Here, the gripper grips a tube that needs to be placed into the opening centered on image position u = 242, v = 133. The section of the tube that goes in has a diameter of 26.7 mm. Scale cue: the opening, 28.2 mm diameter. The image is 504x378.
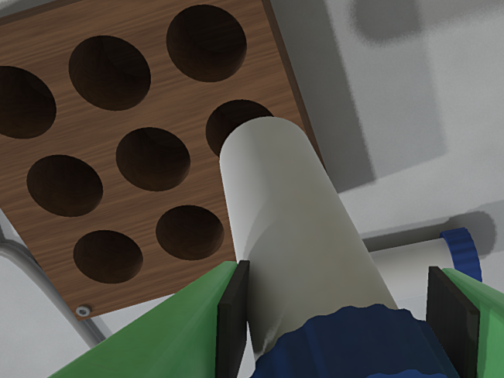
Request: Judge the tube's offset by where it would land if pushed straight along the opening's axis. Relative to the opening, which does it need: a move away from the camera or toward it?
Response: away
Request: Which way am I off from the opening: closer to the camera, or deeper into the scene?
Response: Closer to the camera.
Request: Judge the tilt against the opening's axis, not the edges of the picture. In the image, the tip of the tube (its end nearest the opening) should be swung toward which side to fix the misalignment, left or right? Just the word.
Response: right
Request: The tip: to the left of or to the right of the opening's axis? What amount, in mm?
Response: 8 mm right
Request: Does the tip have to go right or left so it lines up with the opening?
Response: left
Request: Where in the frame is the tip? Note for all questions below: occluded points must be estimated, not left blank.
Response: (266, 157)
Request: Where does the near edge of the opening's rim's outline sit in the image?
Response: (245, 99)
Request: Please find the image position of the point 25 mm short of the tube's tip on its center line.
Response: (282, 203)
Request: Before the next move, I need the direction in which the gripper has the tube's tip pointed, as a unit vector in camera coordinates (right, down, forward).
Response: [-0.27, -0.45, 0.85]
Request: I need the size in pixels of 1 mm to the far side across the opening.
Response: 2.4
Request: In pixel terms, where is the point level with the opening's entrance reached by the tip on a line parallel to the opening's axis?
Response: (268, 96)
